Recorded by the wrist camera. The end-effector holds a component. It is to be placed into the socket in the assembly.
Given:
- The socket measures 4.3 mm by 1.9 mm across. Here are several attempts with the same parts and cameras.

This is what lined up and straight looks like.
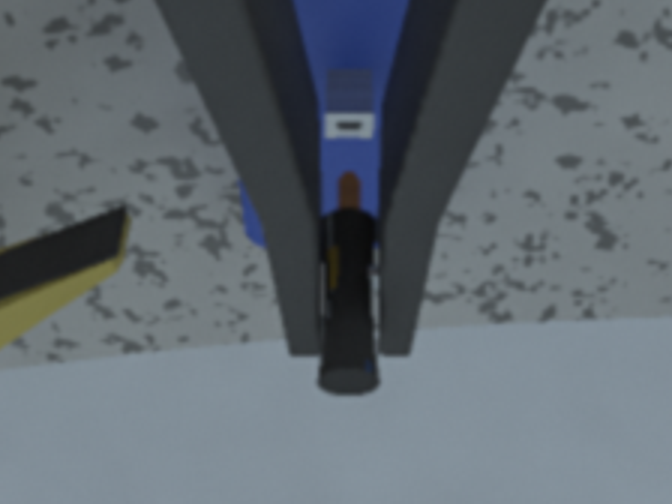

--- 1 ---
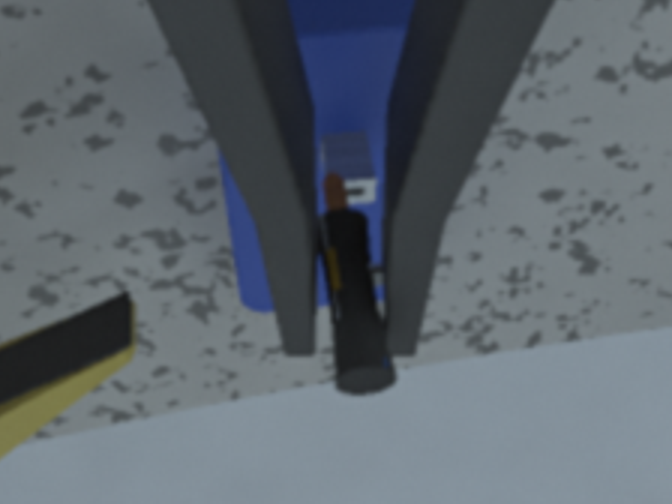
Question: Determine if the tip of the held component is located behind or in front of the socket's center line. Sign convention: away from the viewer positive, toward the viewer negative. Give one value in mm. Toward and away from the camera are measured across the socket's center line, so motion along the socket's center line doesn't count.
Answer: -7
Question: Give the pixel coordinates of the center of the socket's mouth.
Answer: (352, 192)
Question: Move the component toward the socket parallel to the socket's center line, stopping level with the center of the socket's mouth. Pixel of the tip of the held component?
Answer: (331, 168)

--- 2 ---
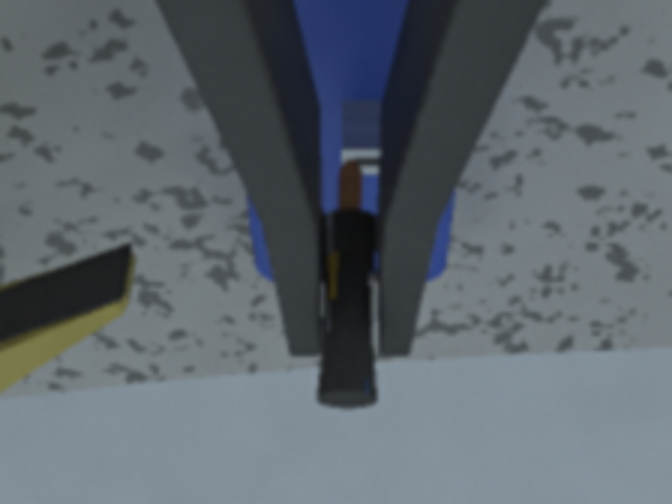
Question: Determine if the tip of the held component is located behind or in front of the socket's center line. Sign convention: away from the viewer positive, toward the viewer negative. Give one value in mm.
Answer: -2
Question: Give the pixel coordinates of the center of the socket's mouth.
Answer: (366, 161)
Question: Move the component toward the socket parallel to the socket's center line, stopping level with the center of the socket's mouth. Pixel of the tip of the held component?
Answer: (350, 154)

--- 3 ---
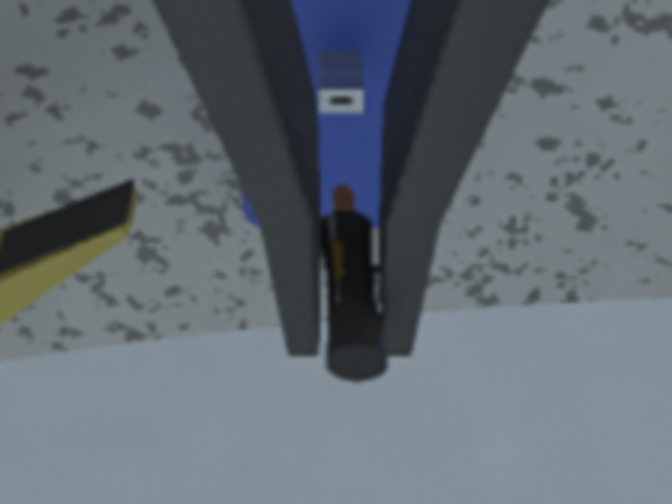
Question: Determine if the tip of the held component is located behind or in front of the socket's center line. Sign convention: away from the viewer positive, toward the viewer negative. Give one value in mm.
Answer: -2
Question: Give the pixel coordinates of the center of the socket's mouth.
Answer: (341, 101)
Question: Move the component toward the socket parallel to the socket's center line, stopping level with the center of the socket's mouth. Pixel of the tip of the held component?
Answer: (341, 93)

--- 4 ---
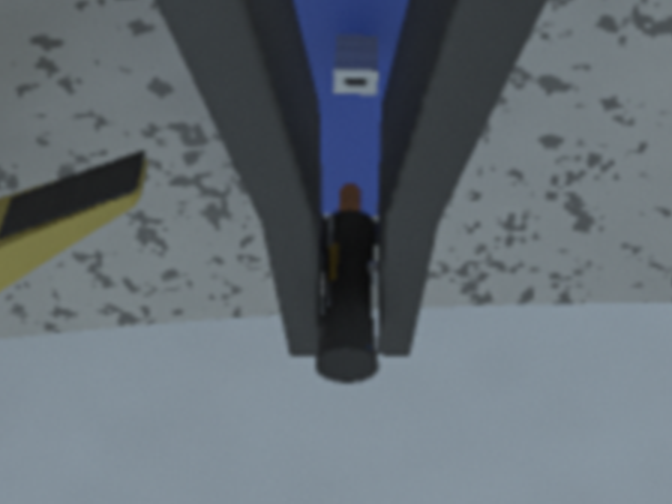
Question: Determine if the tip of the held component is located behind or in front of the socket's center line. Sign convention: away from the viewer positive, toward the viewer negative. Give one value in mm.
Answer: -1
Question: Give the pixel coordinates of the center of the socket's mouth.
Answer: (355, 82)
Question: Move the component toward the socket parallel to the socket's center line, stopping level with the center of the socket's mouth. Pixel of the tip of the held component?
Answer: (351, 78)

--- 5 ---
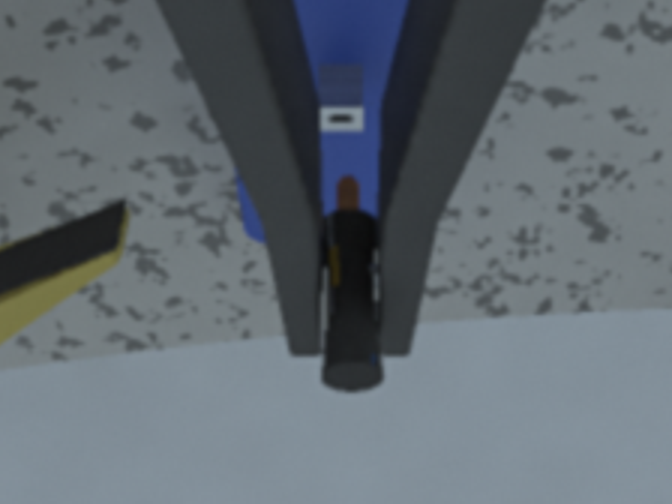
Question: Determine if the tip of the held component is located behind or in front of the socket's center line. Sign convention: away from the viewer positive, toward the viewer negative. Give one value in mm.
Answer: -1
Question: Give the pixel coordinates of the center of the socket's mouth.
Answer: (340, 119)
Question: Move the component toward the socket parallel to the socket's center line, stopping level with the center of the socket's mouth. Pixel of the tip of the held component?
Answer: (347, 114)

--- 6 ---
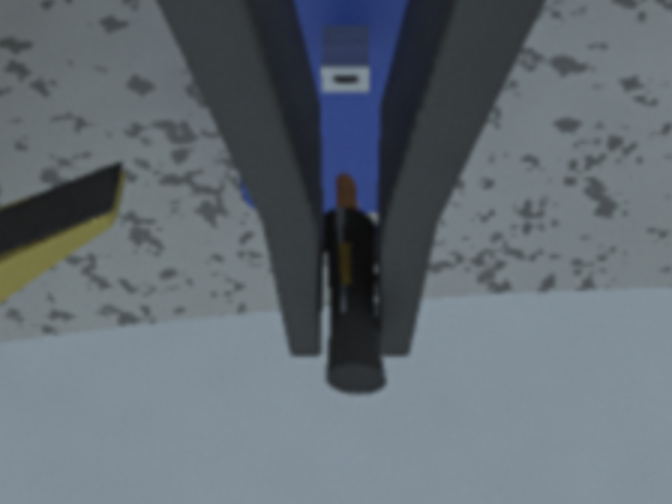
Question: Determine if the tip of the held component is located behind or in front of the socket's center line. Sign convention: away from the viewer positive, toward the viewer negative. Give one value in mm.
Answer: 6
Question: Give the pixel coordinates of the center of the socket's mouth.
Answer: (345, 79)
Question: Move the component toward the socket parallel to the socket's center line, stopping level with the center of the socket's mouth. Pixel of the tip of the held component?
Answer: (346, 107)
